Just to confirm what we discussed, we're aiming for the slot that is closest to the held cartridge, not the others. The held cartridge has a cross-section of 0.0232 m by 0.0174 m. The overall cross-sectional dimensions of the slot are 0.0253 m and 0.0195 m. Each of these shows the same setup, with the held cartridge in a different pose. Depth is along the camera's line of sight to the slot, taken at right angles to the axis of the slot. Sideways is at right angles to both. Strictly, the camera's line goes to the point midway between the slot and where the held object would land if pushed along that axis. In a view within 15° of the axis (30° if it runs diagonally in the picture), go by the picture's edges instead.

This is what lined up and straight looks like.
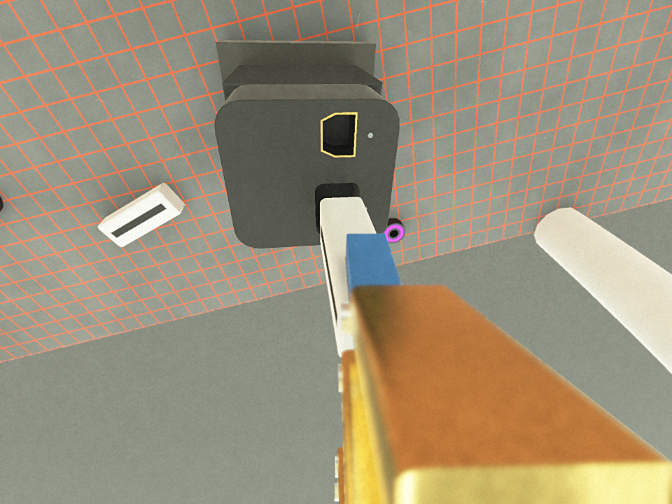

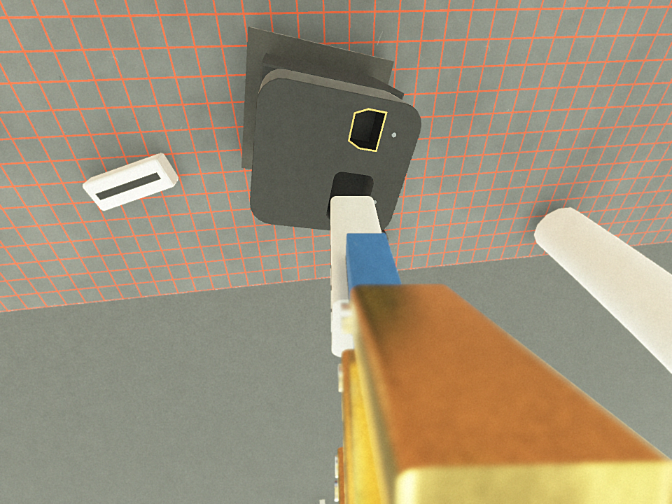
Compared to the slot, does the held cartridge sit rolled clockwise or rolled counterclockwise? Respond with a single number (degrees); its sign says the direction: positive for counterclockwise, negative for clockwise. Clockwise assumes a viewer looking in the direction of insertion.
11
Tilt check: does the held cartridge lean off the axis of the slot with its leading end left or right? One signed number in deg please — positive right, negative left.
7
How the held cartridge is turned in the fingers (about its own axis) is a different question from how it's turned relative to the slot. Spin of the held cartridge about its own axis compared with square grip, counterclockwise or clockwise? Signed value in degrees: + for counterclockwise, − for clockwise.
0
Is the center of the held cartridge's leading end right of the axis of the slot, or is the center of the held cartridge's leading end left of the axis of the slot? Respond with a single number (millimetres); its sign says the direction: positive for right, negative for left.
-3
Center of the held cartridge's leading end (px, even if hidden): (350, 219)
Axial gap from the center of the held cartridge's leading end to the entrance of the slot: 22 mm

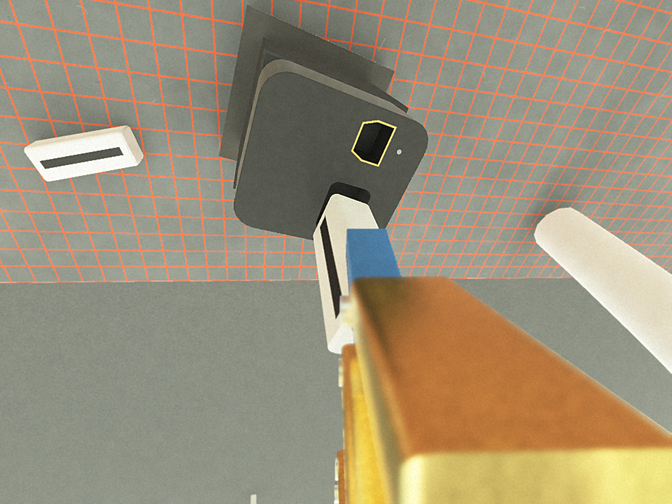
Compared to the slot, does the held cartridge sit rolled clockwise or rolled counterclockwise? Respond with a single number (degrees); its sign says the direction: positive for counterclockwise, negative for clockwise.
-3
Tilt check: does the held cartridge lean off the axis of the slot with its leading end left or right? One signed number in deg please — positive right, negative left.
3
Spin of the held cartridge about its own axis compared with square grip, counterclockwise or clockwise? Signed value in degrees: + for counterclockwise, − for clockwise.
-23
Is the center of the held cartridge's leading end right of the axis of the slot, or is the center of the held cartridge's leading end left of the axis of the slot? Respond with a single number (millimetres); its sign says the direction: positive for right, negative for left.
-3
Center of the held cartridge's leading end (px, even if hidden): (340, 221)
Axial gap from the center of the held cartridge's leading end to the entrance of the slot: 11 mm

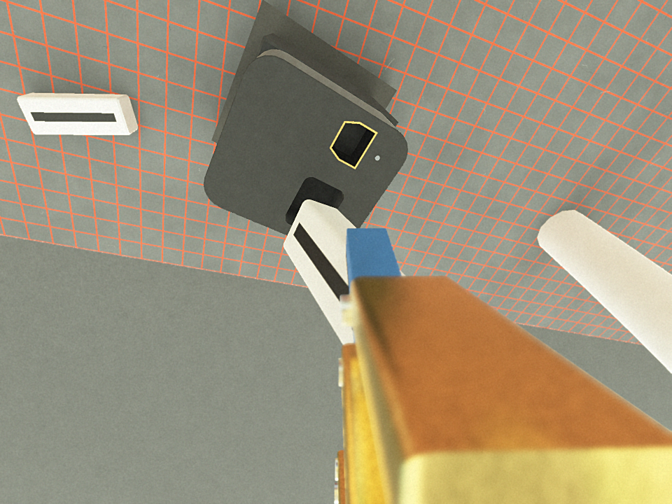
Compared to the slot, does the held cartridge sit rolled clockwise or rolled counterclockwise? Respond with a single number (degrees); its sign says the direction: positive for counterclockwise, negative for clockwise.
1
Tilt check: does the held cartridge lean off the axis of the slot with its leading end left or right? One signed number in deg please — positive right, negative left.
-20
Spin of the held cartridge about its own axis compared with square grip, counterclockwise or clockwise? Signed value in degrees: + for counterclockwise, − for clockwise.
-29
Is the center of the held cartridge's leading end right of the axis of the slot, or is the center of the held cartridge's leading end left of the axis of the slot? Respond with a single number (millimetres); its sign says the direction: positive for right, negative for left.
-2
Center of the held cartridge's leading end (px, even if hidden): (310, 227)
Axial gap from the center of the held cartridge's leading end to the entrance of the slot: 15 mm

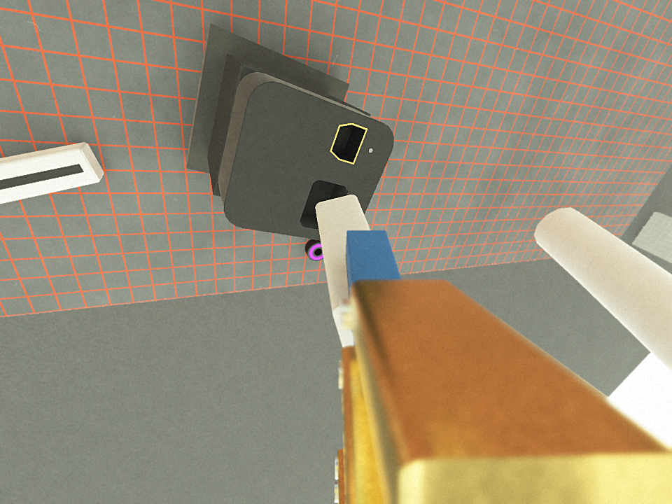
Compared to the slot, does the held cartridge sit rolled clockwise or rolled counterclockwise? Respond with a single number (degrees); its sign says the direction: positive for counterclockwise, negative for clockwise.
34
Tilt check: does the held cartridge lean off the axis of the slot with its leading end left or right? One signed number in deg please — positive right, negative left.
12
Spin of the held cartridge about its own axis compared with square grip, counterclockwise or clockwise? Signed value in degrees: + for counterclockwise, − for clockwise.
12
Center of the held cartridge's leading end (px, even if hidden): (340, 221)
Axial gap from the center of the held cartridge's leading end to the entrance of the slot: 26 mm

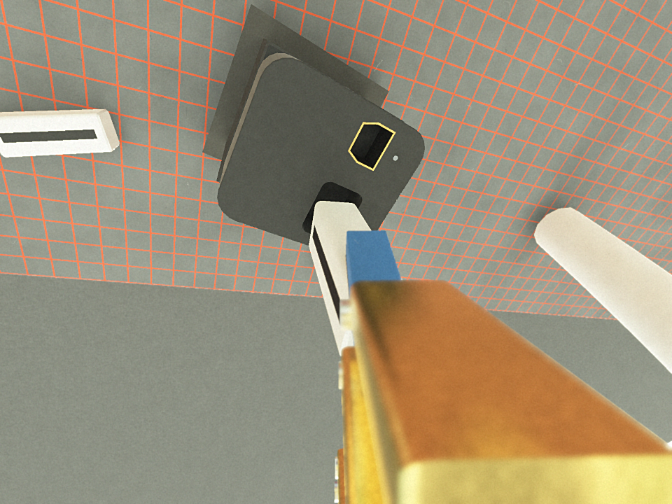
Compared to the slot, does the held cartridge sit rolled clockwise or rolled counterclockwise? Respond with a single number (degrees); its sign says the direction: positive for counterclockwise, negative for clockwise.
18
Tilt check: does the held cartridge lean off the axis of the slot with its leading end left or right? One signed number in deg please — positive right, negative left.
-1
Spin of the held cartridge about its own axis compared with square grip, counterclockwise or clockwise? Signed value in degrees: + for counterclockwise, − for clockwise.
-10
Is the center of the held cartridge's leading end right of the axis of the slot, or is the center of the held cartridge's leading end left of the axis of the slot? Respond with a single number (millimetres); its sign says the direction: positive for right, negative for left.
-2
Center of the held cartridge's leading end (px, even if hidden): (331, 226)
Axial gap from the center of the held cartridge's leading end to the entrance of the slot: 6 mm

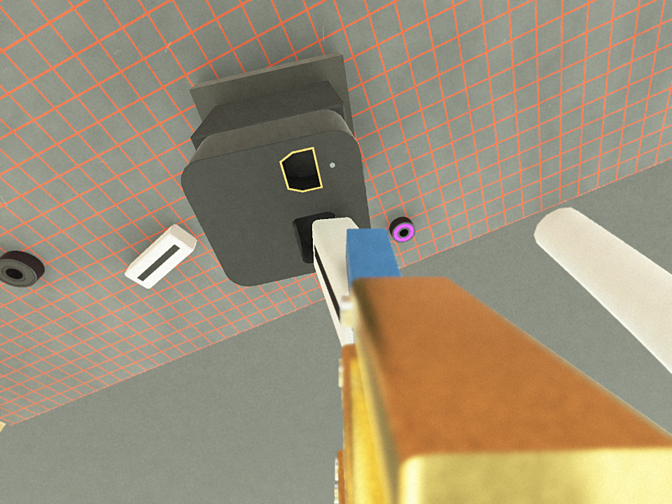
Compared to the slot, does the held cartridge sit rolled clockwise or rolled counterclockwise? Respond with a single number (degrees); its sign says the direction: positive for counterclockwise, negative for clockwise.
-11
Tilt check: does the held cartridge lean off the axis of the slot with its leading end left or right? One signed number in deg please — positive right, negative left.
-6
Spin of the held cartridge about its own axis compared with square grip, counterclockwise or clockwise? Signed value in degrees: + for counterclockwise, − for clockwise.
0
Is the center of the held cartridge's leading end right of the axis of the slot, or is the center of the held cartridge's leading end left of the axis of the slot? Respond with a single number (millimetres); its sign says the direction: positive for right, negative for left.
6
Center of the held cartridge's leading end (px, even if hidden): (332, 243)
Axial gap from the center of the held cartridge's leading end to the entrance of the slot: 6 mm

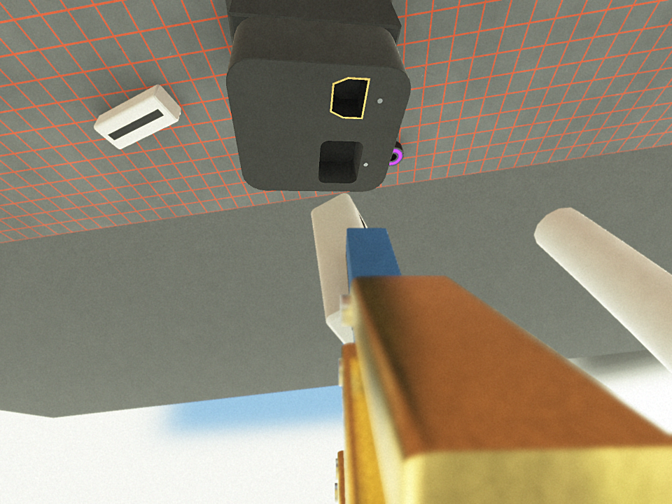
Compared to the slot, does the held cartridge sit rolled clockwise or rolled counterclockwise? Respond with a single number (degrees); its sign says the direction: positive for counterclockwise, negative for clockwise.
31
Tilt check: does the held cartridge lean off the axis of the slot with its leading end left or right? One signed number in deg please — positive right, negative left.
-5
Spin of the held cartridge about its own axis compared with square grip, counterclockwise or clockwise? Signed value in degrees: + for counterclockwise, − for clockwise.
29
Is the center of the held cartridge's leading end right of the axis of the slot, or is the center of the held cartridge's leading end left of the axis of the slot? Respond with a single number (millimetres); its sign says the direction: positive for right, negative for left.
-3
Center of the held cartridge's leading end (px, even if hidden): (340, 221)
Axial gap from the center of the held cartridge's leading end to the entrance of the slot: 34 mm
